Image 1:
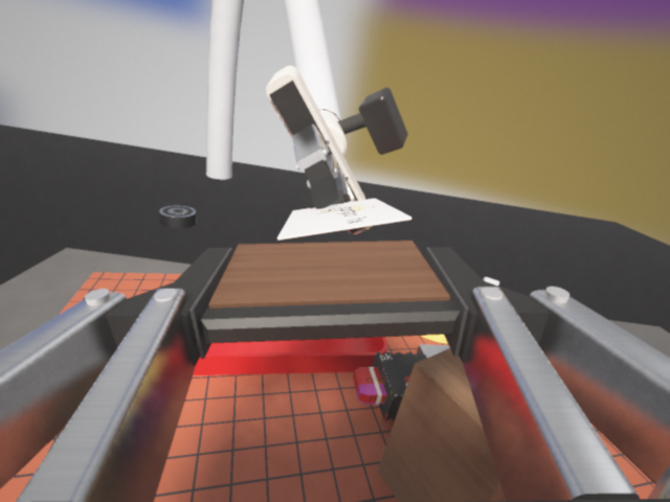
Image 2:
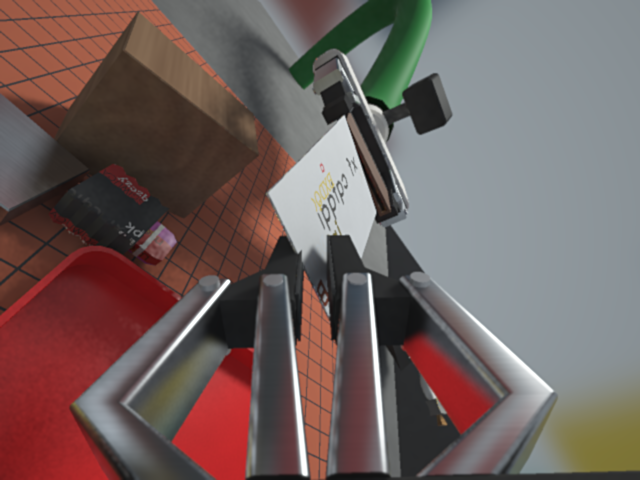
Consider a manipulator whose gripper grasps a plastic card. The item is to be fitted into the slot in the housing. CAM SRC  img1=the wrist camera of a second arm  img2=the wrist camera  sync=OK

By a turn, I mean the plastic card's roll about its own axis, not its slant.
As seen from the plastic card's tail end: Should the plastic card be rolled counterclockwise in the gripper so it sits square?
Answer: no

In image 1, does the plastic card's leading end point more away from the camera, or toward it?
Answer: toward
